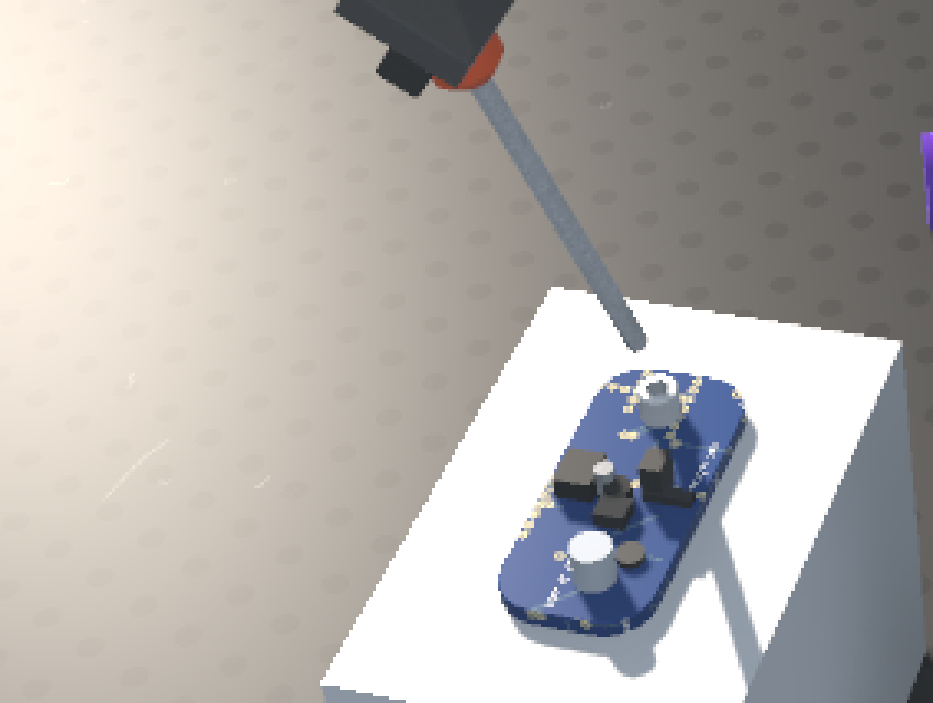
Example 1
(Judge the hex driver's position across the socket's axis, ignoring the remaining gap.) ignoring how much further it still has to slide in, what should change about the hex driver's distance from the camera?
make it closer

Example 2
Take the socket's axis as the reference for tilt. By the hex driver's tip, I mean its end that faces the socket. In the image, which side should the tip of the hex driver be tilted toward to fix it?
Left

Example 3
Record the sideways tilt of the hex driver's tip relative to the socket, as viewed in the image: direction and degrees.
Right, 18°

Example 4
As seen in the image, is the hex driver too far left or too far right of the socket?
Too far left
